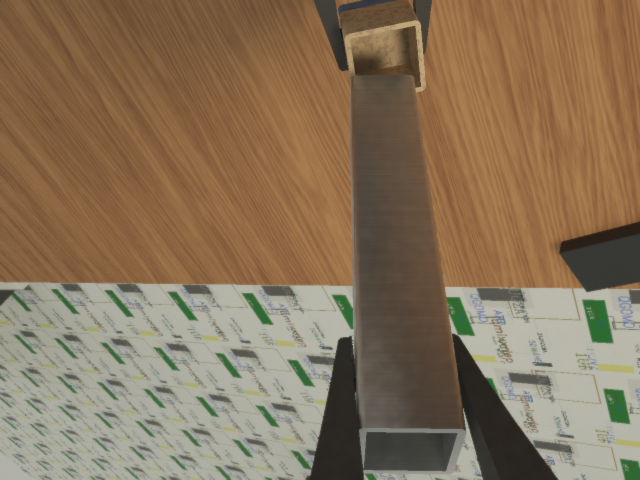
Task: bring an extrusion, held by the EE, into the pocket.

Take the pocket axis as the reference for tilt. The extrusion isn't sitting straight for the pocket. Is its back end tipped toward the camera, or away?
Away
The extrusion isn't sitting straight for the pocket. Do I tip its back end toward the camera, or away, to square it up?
Toward
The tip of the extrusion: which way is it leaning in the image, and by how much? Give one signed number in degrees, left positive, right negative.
-7°
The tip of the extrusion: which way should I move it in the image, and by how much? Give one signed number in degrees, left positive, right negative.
7°
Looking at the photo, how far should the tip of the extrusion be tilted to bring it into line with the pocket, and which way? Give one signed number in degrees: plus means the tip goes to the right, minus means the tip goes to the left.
-7°
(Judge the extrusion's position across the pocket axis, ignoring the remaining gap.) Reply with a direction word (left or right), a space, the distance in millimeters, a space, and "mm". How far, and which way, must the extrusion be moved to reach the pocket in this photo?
right 5 mm
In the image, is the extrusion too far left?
Yes
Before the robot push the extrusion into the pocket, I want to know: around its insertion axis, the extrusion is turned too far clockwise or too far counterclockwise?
Too far clockwise
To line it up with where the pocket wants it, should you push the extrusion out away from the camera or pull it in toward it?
Pull in
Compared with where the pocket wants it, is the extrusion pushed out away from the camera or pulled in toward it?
Pushed out
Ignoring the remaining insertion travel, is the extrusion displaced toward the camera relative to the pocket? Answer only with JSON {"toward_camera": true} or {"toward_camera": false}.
{"toward_camera": false}
